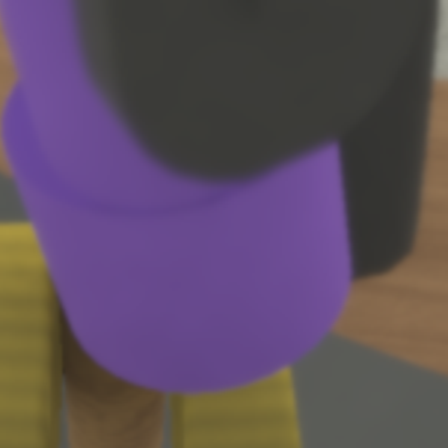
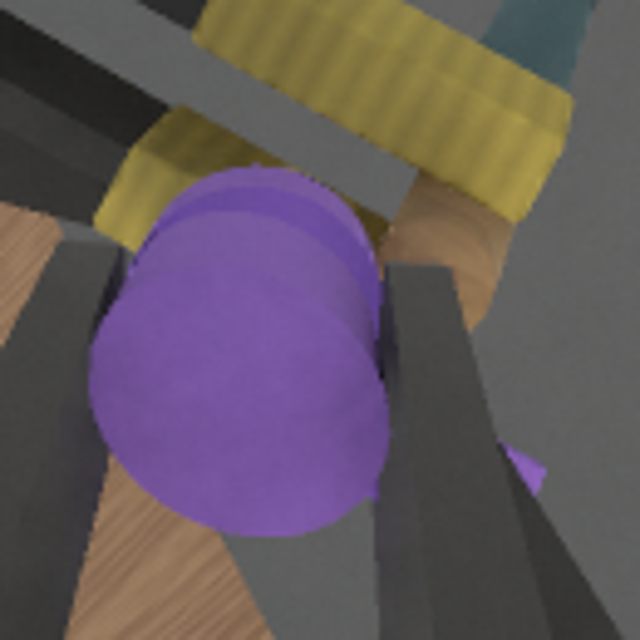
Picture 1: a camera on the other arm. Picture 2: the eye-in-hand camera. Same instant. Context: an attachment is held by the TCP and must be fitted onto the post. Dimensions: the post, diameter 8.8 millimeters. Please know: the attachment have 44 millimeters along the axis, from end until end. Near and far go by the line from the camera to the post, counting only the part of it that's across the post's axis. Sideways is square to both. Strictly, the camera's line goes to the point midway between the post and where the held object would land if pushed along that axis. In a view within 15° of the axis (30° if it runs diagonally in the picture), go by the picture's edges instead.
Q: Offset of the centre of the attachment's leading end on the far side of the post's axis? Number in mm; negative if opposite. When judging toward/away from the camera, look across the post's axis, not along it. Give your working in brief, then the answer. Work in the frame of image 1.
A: Image 1: leading end at (208, 282), post at (115, 182)
Image 2: leading end at (257, 288), post at (428, 288)
Let g be the gap along the axis, d the offset away from image 1's camera, and s the offset to the right in image 1
s ≈ 6.1 mm
In image 1 it looks -6.4 mm out along the axis: 0.65 g + 0.76 d - 0.05 s = -6.4
In image 2 it looks -10.8 mm across the axis (right is positive): 0.99 d - 0.16 s = -10.8
Solving: g = 2.2 mm, d = -9.9 mm
Final answer: -9.9
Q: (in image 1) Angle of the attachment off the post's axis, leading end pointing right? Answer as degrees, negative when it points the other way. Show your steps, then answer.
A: Leading end at (208, 282)
10 mm back along its center line: (181, 172)
If it were straight, that would be at (218, 179)
The difference has a component of 37.4 px left
At about 18.73 px/mm, that's 37.4 / 18.73 = 2.0 mm
Its back end leans asin(2.0 / 10) = 12° that way, so its leading end points right
Final answer: 12
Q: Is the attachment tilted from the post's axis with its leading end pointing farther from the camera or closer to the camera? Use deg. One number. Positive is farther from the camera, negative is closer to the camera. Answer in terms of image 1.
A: -4
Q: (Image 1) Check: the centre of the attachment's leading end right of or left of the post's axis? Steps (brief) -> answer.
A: Leading end at (208, 282), post at (115, 182)
Gap along the axis ≈ 2.1 mm
Pushed straight on, it lands at (206, 301)
Its miss has a component of 95.5 px right
Scale that way ≈ 15.66 px/mm
Offset = 95.5 / 15.66 = 6.1 mm
Final answer: Right
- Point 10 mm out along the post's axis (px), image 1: (115, 80)
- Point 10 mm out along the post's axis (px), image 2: (411, 328)
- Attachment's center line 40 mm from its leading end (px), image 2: (241, 388)
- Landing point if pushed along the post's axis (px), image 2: (263, 280)
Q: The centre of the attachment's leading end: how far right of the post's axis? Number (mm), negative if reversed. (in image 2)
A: -10.3
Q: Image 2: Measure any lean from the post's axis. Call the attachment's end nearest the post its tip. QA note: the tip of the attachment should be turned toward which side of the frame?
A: Right
